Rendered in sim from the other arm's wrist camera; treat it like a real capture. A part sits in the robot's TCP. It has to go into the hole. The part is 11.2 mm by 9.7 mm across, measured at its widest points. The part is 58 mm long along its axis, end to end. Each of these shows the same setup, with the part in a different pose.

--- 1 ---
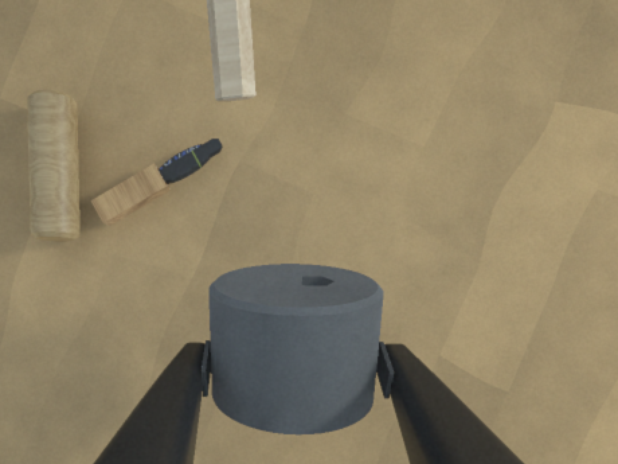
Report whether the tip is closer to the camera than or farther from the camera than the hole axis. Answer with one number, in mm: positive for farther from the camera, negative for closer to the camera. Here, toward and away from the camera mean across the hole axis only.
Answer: -2.2

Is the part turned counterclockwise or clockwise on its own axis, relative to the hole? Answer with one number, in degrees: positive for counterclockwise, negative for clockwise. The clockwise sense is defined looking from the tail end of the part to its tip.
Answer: -7.2

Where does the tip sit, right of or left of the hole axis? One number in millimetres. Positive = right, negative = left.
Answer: -23.5

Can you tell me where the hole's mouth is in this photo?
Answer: (314, 281)

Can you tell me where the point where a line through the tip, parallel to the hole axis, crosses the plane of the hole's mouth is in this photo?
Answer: (237, 282)

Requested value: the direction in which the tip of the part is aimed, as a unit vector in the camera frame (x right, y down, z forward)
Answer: [0.08, 0.94, 0.34]

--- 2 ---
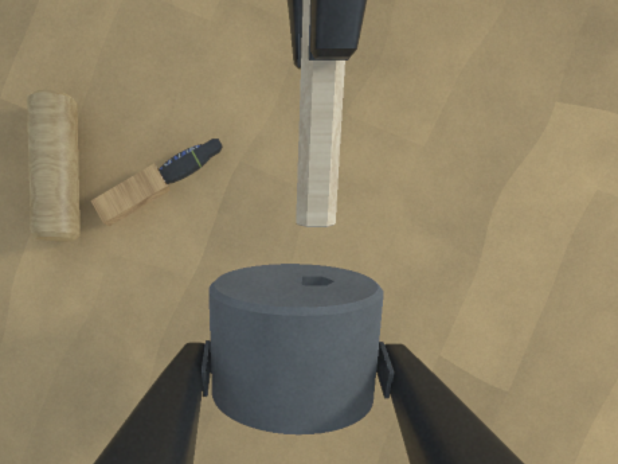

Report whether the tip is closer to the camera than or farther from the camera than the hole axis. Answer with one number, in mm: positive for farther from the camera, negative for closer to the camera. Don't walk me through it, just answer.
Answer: -5.6

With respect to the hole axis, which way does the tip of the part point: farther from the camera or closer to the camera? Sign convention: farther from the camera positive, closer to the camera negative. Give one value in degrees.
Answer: -0.4

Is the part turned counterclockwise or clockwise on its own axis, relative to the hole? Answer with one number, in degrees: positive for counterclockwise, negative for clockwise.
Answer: -2.1

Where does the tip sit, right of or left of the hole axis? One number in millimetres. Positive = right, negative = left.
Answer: -0.2

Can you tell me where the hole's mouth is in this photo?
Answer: (314, 281)

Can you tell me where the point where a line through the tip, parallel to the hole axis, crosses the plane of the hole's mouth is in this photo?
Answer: (312, 285)

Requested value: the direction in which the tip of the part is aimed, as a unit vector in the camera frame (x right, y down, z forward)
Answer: [0.01, 0.94, 0.33]

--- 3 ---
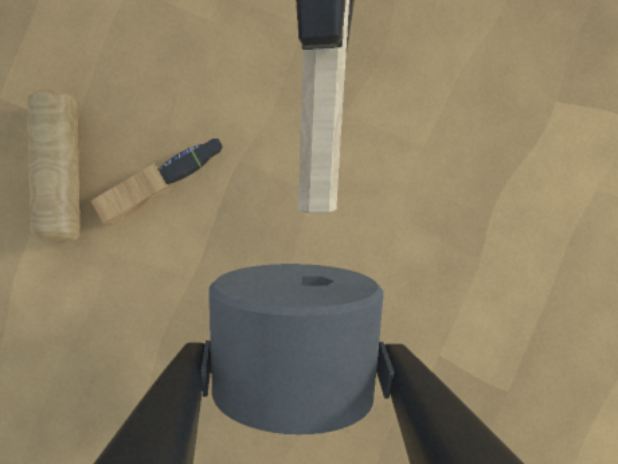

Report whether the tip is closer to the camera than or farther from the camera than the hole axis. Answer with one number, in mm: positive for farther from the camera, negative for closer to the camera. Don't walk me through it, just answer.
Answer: -0.7

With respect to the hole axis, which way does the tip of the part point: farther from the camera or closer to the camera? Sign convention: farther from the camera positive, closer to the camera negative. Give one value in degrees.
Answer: -0.1

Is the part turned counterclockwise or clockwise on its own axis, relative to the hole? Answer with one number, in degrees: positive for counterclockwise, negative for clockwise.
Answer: 0.0

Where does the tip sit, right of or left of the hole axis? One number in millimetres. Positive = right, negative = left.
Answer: 0.0

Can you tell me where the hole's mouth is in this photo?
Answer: (314, 281)

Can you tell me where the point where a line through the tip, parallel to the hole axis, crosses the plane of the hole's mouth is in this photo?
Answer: (313, 281)

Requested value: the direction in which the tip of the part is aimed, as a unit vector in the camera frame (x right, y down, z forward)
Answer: [0.01, 0.94, 0.34]
